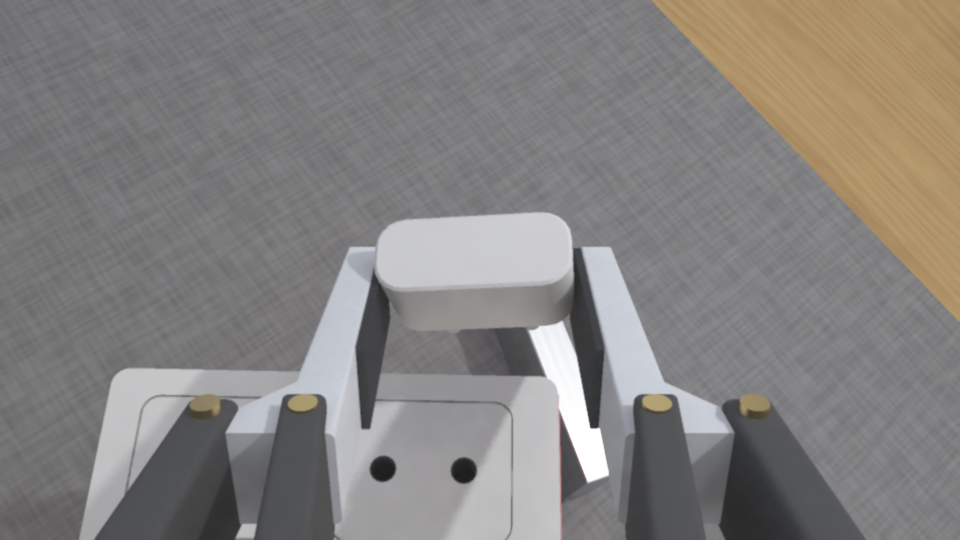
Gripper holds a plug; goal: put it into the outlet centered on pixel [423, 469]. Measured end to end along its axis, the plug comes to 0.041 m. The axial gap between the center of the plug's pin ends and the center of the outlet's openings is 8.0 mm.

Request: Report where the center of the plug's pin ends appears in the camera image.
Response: (492, 324)

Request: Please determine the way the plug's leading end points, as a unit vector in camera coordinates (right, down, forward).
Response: [0.11, 0.41, 0.90]

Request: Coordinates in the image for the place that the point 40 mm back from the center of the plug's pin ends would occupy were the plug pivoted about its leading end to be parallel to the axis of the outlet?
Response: (495, 251)

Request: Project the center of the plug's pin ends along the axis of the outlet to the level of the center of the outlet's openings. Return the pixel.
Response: (492, 336)

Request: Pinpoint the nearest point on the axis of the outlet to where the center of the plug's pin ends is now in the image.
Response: (421, 462)

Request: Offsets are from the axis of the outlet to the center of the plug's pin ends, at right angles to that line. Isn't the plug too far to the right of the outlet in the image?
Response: Yes

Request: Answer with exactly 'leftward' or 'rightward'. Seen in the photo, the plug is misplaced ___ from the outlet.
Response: rightward

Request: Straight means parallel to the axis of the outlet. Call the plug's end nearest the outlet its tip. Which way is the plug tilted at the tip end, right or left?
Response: Right

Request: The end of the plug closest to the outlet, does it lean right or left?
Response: It leans right.

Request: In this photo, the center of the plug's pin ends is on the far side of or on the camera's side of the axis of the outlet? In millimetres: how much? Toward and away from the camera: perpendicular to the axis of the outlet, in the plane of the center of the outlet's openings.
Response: far side, 31.9 mm

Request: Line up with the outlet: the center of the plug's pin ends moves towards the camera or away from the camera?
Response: towards
